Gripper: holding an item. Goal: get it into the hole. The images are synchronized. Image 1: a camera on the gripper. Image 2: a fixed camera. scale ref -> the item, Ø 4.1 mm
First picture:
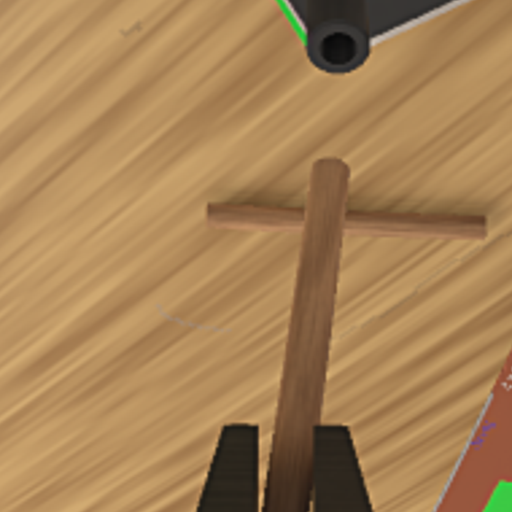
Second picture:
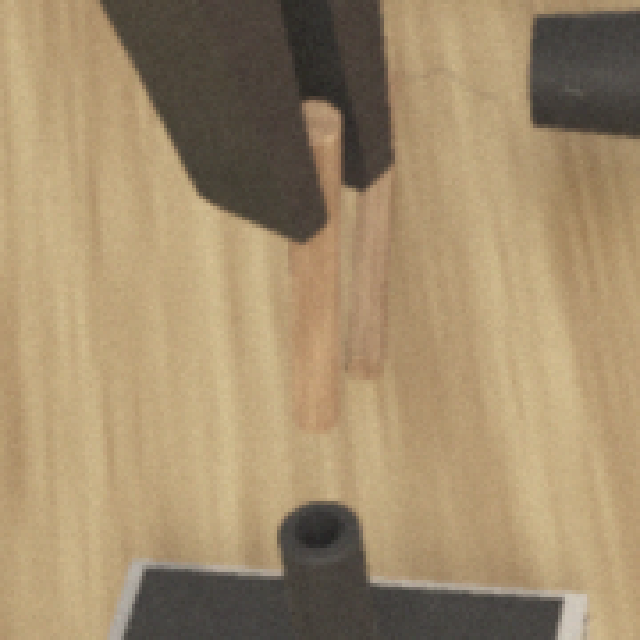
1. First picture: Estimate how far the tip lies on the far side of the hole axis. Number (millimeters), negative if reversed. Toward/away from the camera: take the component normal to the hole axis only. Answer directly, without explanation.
+3.0
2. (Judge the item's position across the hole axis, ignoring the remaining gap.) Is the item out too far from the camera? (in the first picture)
Yes
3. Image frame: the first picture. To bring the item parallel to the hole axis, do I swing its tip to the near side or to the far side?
far side
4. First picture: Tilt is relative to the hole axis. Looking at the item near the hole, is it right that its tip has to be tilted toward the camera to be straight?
No
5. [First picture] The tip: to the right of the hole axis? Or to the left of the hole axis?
left
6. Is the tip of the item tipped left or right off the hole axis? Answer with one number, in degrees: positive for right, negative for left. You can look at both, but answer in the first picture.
+7
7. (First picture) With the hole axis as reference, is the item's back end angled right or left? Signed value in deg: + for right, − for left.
-7
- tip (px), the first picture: (330, 168)
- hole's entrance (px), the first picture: (338, 48)
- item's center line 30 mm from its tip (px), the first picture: (297, 420)
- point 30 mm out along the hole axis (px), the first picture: (346, 216)
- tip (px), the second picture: (315, 414)
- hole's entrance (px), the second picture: (318, 529)
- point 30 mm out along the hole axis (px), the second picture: (281, 296)
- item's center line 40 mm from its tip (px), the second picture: (314, 159)
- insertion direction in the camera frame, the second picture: [-0.03, 0.70, 0.71]
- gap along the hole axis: 18.4 mm
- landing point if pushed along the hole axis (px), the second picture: (337, 553)
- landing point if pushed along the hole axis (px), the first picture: (327, 71)
